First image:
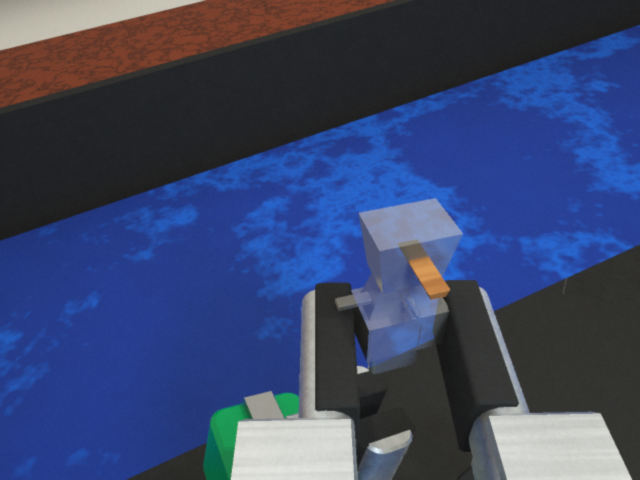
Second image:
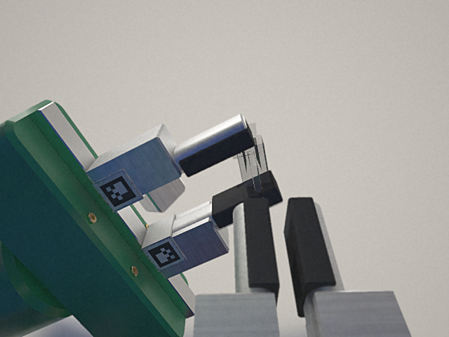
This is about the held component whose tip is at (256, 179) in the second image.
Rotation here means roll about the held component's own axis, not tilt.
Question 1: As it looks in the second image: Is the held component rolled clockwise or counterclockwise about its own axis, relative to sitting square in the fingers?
Clockwise
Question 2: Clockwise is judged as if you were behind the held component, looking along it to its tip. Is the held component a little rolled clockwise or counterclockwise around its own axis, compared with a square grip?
Counterclockwise
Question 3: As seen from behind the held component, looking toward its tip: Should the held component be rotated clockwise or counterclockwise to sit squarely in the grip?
Clockwise
